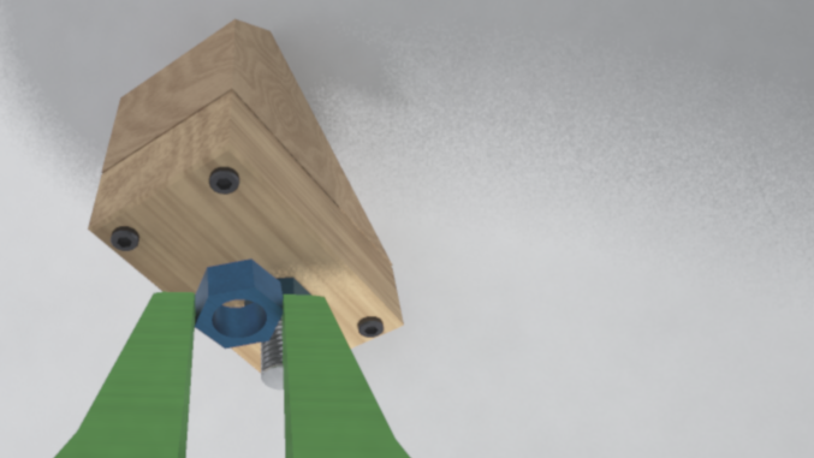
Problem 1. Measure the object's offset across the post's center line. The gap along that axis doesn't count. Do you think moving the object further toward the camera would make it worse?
Yes
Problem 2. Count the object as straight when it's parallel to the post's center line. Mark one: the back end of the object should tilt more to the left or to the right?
left
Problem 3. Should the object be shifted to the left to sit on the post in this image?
No
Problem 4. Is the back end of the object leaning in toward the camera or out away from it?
toward
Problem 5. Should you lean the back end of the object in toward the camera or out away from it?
away
